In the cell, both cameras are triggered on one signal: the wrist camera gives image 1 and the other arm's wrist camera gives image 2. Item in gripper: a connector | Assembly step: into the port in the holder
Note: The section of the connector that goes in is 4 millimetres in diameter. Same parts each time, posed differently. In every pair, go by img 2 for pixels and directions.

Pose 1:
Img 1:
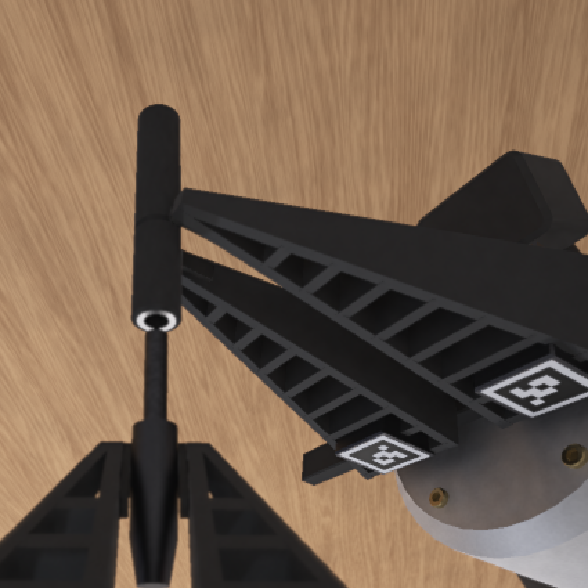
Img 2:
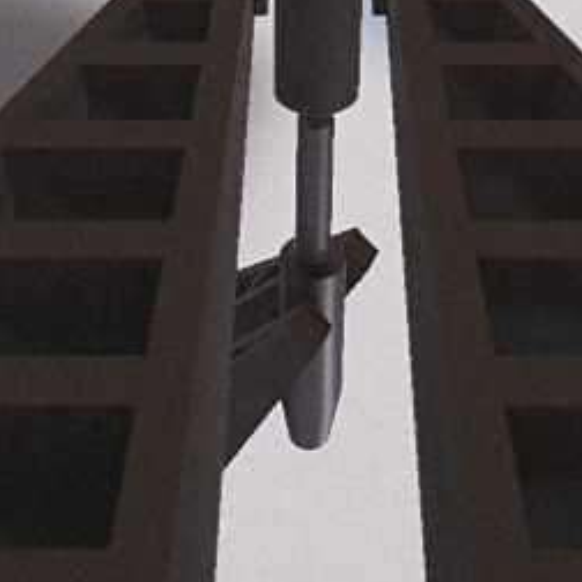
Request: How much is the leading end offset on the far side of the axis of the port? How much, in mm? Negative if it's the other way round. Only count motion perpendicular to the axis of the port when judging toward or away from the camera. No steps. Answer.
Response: 0.0

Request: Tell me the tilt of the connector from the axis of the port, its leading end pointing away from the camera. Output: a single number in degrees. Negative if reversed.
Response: 0

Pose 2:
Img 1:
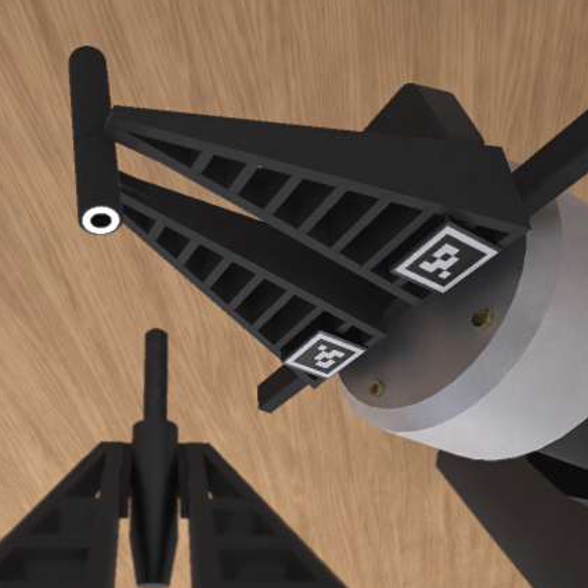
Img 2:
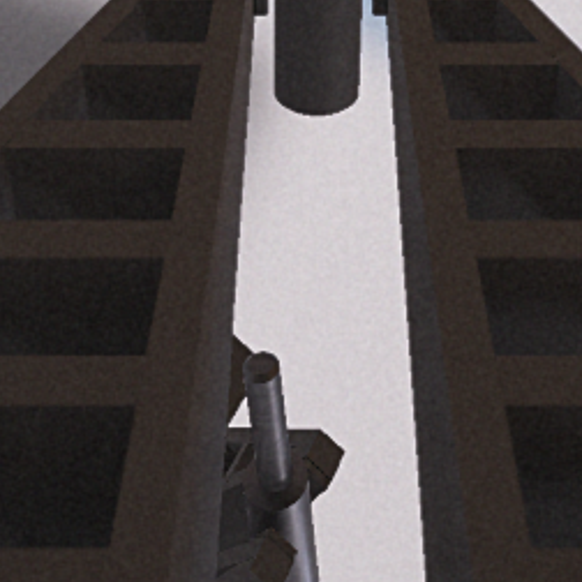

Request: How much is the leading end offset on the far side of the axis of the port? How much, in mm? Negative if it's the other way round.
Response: -6.1

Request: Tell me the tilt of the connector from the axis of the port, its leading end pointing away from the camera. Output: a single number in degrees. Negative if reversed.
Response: -5

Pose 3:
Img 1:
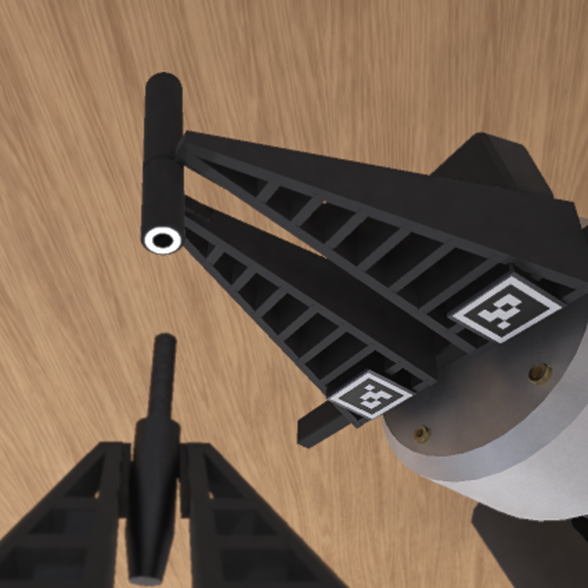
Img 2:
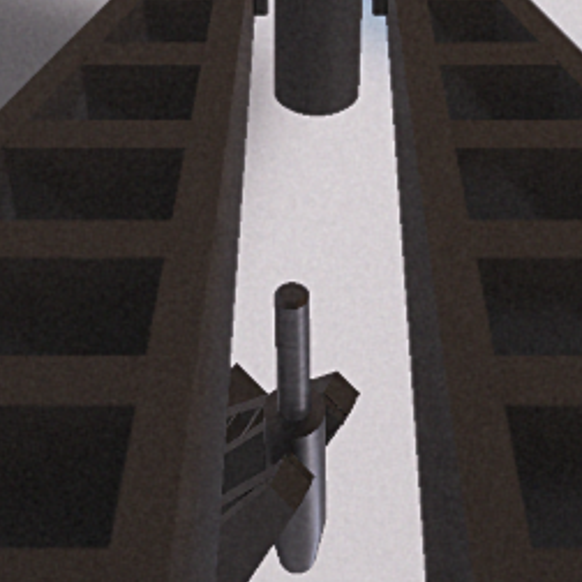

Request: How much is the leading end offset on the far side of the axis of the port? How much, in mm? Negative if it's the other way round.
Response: 0.4

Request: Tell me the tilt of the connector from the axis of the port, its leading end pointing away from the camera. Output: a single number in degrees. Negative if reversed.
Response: -3

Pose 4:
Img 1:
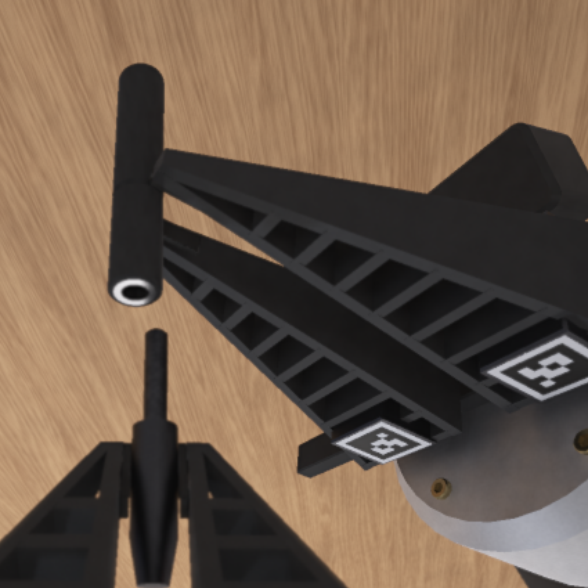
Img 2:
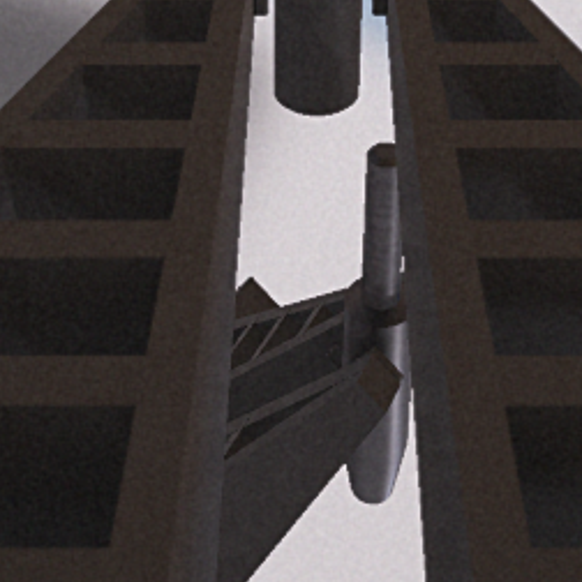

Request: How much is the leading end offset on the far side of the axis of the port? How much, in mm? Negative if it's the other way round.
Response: -6.9

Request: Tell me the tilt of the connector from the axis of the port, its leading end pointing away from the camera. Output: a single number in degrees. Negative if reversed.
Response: 0
